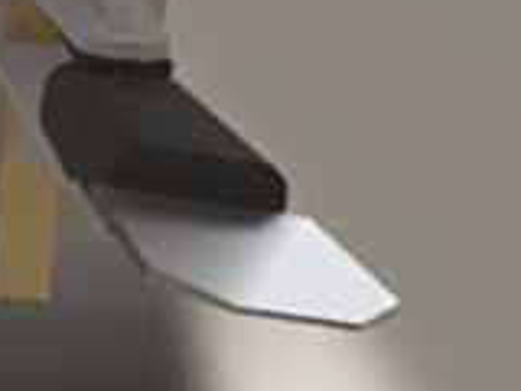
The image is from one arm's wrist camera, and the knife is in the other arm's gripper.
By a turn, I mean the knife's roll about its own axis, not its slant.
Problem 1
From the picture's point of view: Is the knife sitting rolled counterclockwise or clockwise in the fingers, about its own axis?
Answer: clockwise

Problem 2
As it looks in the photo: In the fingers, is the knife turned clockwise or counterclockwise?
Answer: clockwise

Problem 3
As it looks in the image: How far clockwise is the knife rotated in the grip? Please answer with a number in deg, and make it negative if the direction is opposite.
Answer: 6

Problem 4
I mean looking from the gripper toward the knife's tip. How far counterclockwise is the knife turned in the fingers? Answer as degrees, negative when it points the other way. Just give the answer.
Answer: 6
